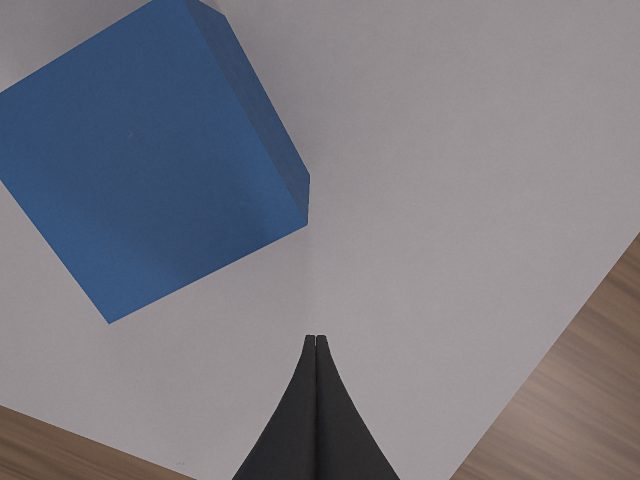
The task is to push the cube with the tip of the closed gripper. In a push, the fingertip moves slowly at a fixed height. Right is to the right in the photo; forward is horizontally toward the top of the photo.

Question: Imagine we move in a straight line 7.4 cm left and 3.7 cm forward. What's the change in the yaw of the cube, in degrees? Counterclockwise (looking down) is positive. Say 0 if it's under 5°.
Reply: -39
